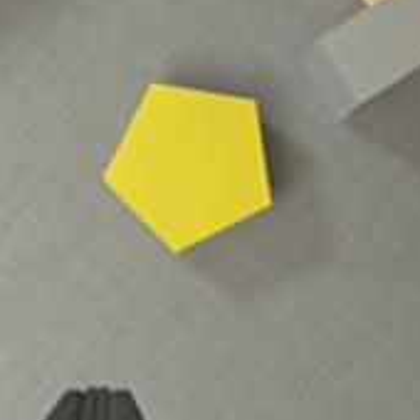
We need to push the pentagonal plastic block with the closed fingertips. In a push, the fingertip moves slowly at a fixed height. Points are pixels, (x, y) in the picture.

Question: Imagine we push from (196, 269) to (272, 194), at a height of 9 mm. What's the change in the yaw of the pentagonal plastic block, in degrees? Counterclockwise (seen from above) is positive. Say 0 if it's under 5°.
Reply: 14
